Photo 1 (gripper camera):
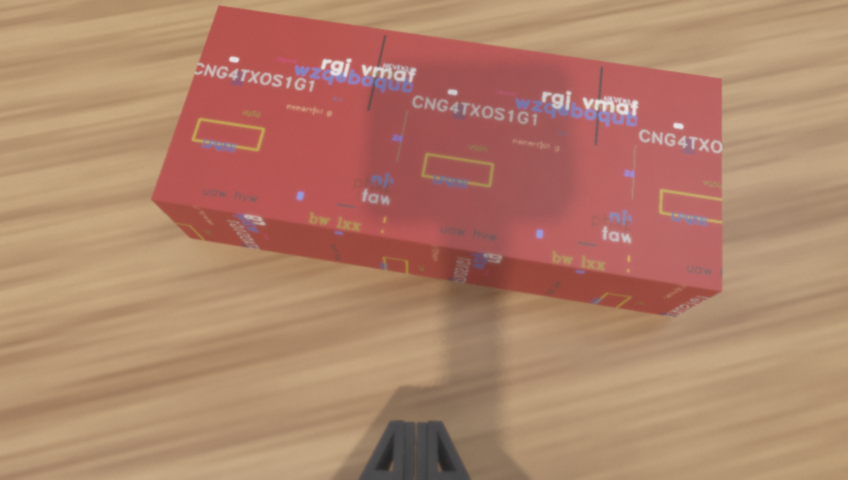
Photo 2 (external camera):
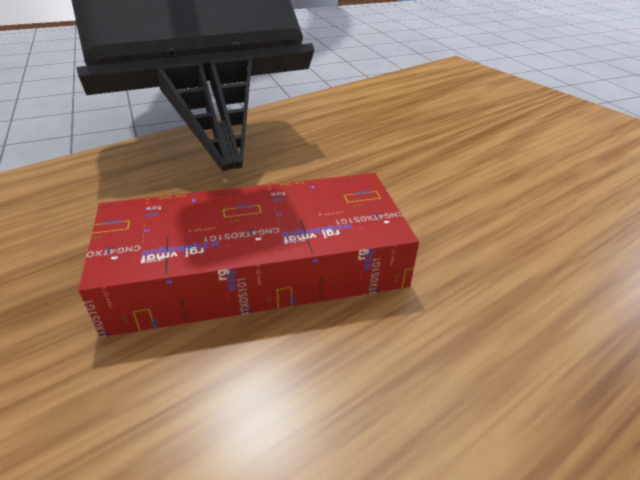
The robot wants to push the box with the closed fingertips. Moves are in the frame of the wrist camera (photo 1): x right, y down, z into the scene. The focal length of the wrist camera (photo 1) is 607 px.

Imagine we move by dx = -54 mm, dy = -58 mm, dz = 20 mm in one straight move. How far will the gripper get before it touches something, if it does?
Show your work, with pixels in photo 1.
Path of the gripper's tip: (415, 432) to (192, 165)
Height above the table: 15 mm to 15 mm
After 57 mm, a finger hits the box at (275, 228).
Answer: About 57 mm
